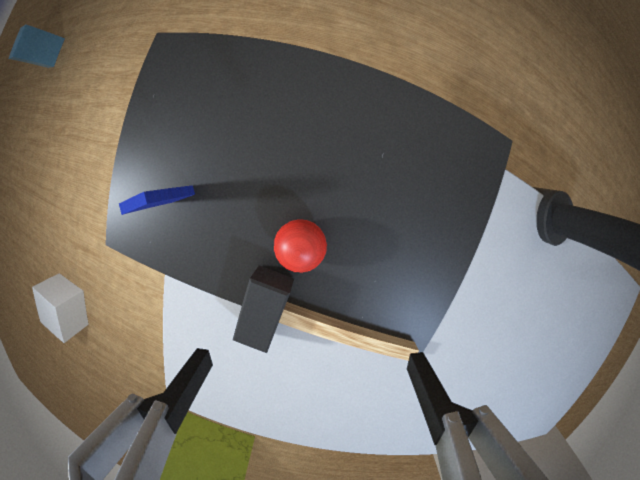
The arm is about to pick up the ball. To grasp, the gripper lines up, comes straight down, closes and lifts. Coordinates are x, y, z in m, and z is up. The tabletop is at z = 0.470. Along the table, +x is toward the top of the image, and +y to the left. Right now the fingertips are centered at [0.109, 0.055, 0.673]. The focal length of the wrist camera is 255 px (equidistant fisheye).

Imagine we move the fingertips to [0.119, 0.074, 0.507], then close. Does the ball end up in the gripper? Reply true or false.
true
